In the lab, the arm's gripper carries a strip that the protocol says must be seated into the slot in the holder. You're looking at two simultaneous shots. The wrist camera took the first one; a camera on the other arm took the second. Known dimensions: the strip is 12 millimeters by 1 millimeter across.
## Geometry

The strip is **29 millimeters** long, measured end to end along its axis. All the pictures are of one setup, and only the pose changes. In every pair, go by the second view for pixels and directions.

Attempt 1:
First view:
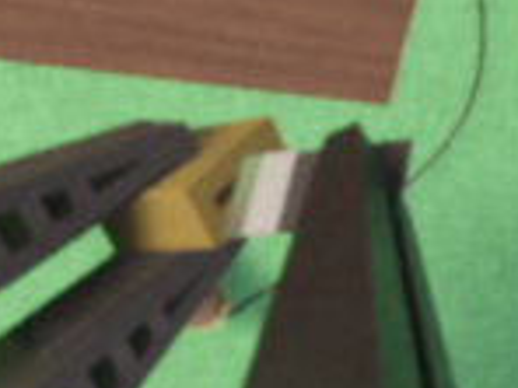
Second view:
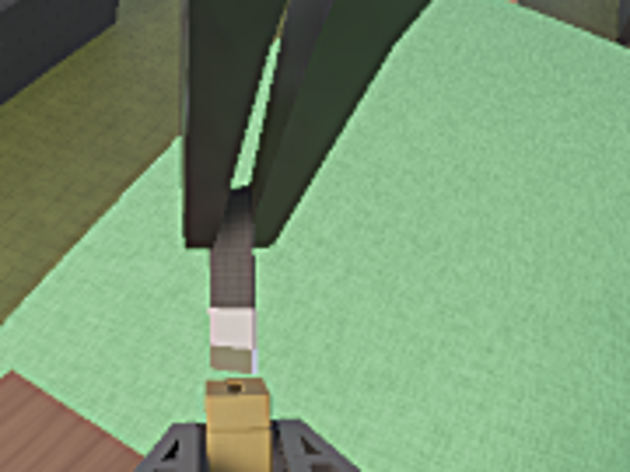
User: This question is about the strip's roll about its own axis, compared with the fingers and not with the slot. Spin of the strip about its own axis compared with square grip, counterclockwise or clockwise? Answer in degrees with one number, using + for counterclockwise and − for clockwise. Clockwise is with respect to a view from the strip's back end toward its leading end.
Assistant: +24.5
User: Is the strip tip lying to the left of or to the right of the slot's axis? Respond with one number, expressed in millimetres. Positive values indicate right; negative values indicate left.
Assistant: -0.2
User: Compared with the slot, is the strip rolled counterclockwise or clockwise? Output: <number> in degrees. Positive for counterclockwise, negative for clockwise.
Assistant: +31.9
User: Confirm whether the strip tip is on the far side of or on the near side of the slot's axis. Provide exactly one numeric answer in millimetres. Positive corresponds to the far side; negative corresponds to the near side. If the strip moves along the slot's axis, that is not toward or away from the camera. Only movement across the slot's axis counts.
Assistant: -5.7
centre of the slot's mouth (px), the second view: (235, 386)
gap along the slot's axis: 3.2 mm

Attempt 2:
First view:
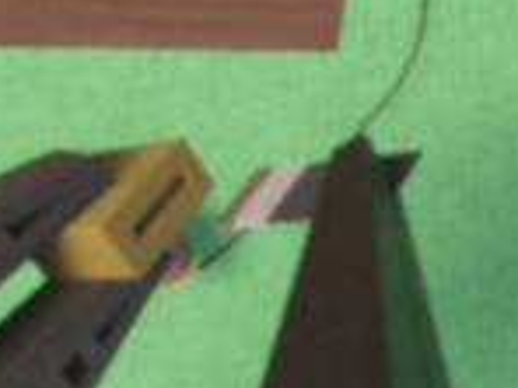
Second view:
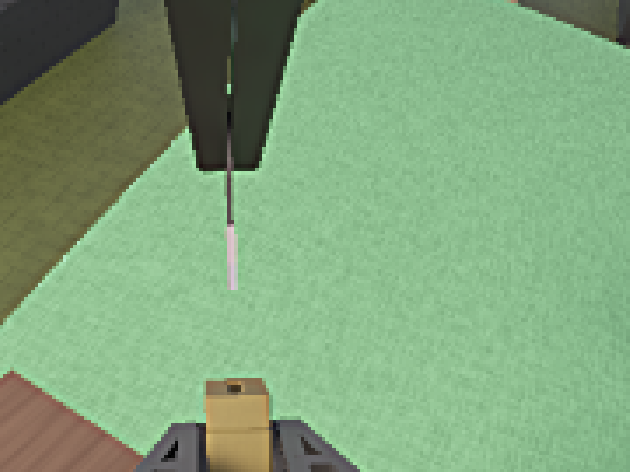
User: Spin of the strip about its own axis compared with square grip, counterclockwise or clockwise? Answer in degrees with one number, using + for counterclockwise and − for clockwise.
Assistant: 0.0
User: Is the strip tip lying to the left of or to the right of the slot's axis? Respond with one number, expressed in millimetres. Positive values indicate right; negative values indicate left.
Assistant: 0.0
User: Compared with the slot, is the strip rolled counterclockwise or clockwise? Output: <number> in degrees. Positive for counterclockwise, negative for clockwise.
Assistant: 0.0
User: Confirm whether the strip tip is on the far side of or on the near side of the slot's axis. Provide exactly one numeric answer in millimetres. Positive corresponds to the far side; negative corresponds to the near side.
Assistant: 0.0
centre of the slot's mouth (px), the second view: (235, 386)
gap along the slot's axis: 16.3 mm

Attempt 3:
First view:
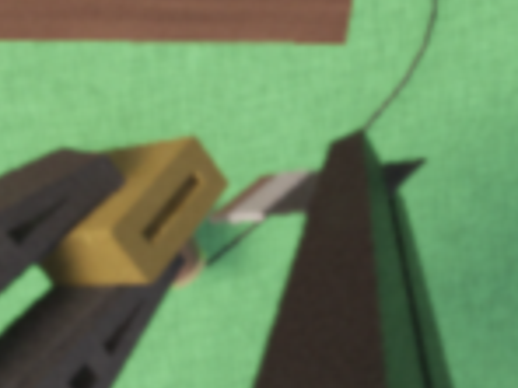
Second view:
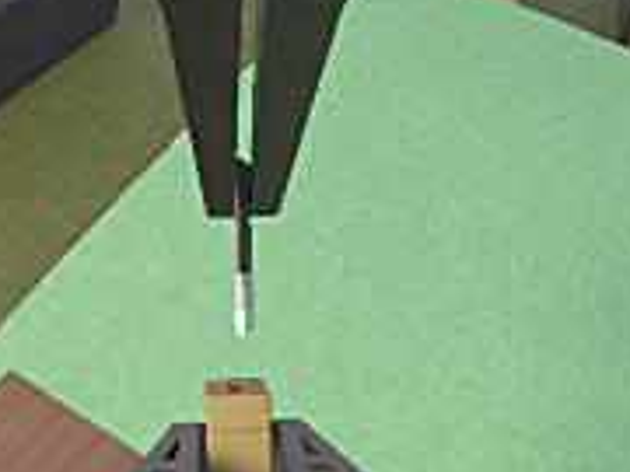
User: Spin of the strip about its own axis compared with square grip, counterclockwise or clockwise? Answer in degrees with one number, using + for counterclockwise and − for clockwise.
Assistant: -11.8
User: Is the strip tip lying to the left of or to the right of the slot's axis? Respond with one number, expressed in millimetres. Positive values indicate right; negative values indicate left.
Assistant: +2.2
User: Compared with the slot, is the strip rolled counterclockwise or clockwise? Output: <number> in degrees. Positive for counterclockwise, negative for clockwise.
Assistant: -12.3
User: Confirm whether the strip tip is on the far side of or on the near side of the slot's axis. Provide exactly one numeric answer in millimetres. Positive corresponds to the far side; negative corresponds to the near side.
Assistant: +3.7
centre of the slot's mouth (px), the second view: (235, 386)
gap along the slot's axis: 8.6 mm

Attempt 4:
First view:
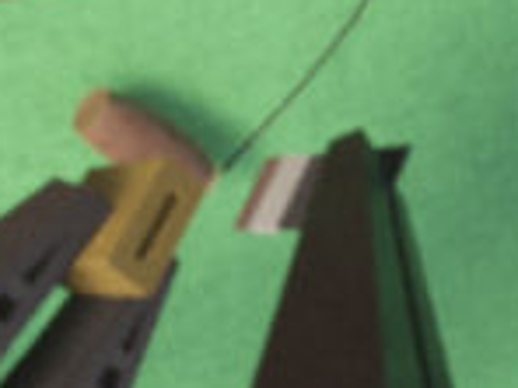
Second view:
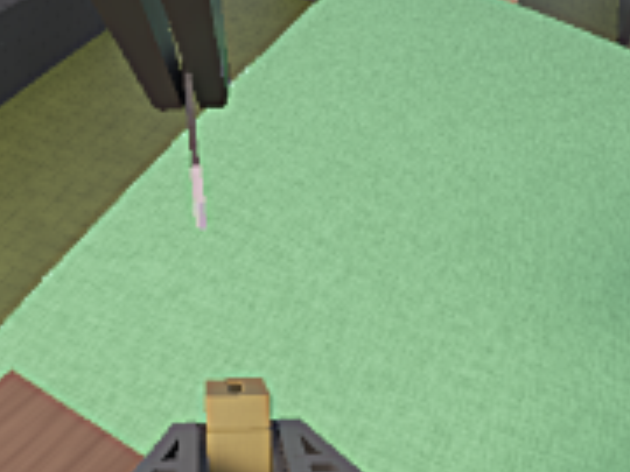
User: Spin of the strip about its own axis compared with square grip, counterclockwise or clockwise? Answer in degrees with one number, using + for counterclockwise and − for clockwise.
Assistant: +16.6
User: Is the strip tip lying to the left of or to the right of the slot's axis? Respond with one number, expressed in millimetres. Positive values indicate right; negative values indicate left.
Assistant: -4.8
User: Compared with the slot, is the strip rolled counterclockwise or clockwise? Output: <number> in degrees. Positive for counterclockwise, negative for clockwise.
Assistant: +3.2
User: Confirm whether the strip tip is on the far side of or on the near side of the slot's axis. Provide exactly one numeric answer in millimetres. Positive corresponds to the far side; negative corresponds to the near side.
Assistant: +0.8
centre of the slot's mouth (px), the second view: (235, 386)
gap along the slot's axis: 26.5 mm

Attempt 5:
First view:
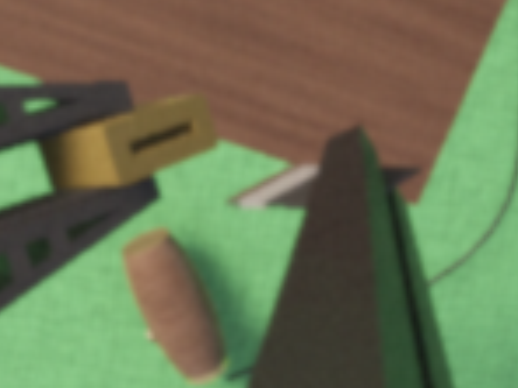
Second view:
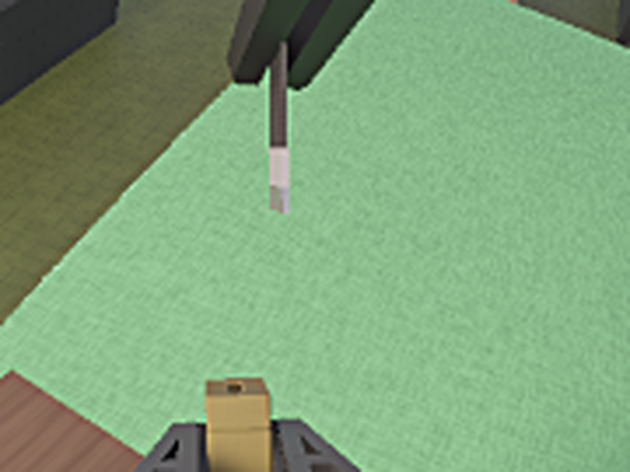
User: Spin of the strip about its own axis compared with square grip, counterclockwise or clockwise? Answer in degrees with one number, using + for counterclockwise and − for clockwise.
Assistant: -16.2
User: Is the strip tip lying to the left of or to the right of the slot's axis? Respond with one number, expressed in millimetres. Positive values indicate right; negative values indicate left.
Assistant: +7.9
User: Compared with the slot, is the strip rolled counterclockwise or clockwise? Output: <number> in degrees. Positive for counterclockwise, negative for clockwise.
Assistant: +5.3
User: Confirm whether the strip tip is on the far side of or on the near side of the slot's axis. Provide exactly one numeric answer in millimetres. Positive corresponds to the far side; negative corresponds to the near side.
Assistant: -5.2
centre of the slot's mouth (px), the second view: (235, 386)
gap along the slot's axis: 28.5 mm

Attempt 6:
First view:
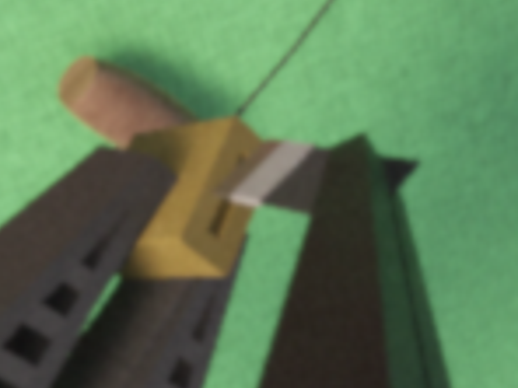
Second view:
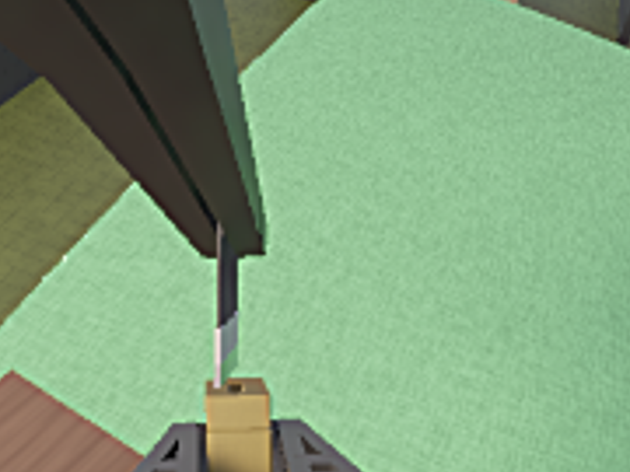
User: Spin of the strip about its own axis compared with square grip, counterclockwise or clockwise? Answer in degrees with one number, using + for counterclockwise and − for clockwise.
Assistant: -0.5
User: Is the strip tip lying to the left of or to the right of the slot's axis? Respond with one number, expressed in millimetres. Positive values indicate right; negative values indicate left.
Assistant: -1.4
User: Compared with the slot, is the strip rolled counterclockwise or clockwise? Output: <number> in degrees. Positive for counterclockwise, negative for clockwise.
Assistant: -16.2
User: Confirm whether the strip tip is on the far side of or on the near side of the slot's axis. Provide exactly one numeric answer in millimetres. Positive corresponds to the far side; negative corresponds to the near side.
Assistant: +3.7
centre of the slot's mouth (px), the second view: (235, 386)
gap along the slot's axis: 1.4 mm
